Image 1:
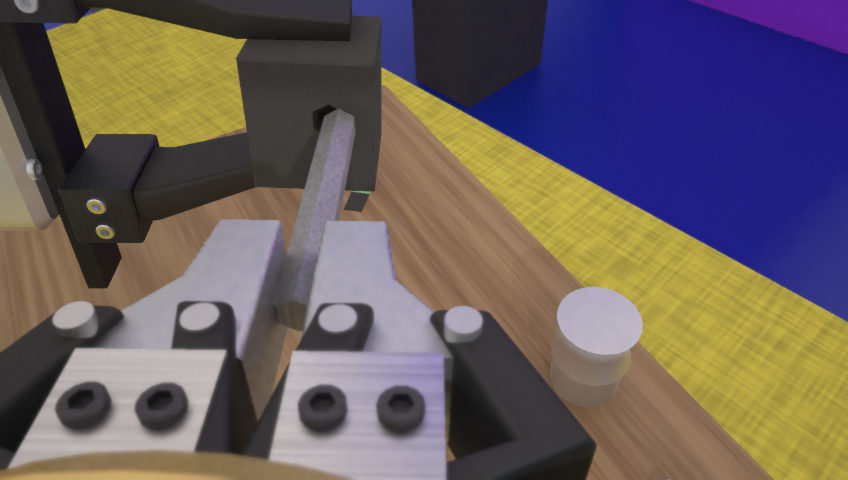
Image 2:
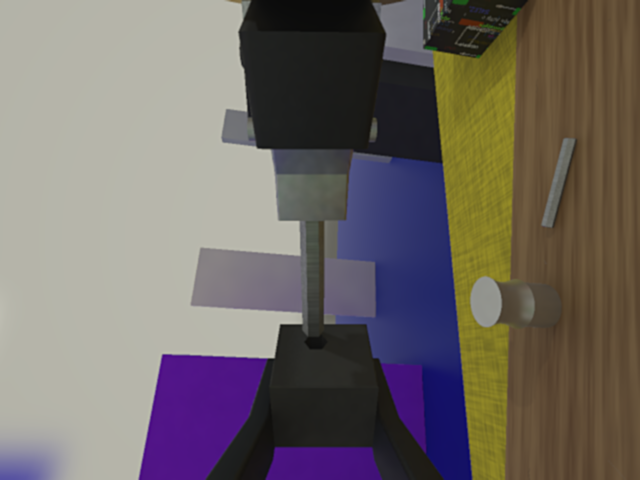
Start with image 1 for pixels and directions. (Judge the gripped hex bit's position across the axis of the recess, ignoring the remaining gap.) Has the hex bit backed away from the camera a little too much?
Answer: No
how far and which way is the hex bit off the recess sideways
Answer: 2 mm right
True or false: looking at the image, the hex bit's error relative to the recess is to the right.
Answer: True
